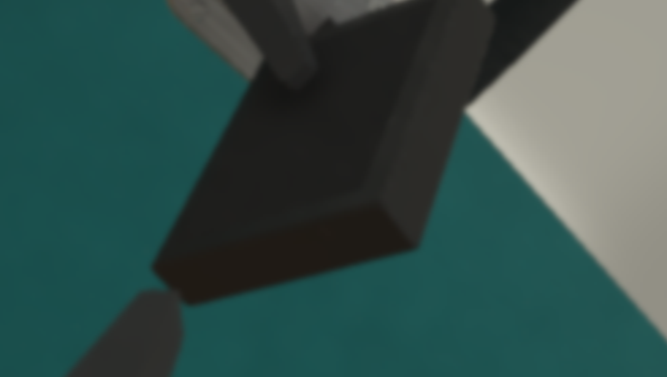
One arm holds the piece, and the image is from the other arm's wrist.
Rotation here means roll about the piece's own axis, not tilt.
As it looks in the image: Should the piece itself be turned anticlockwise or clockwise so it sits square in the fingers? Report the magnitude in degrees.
13° anticlockwise

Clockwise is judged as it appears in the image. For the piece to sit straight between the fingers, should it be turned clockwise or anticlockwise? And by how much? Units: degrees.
13° anticlockwise

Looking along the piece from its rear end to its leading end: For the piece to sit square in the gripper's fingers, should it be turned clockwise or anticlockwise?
clockwise

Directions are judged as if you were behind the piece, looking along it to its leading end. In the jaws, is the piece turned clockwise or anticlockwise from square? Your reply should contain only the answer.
anticlockwise
